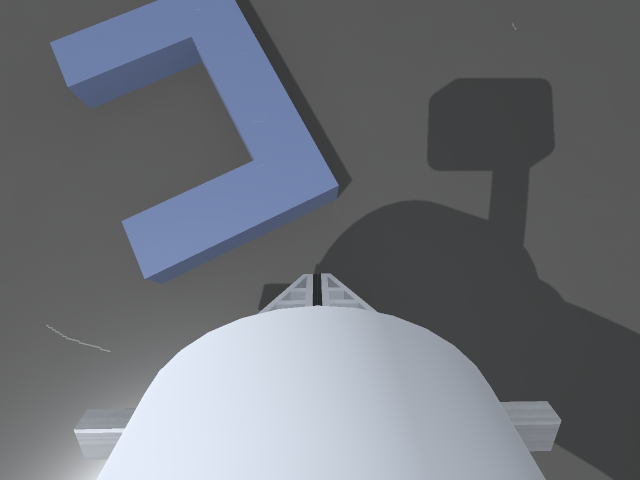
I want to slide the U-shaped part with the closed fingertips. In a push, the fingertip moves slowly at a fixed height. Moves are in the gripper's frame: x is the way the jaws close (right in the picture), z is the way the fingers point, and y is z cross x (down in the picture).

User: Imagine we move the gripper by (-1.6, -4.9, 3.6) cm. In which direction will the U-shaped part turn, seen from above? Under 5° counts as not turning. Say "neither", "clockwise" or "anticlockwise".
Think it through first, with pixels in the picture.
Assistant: The push goes from (317, 278) to (279, 139).
In the picture, it goes mostly up.
The center of mass is at (210, 113).
The push's line passes right of the center of mass.
Pushing up, right of the center of mass, turns it counterclockwise.
Answer: anticlockwise
